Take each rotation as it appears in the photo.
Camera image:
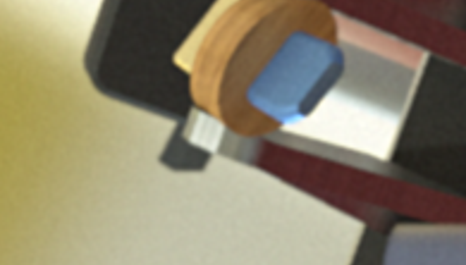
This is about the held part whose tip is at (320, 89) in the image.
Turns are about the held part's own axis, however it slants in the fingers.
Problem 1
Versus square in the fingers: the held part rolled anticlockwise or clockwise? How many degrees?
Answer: 18.6° clockwise

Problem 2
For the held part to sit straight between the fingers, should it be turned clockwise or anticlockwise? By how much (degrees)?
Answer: 18.6° anticlockwise
